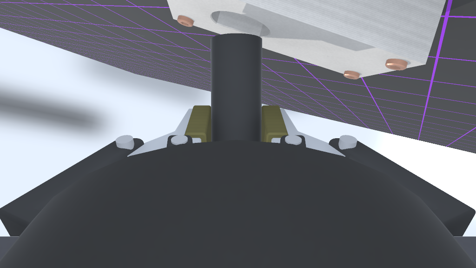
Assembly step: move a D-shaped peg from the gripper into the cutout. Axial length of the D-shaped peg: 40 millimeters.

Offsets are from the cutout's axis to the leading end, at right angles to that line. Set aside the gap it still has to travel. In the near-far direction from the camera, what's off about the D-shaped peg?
It's too far from the camera.

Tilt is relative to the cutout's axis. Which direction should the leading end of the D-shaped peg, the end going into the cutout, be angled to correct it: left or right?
right

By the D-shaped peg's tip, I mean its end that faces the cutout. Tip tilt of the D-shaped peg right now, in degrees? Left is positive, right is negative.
+16°
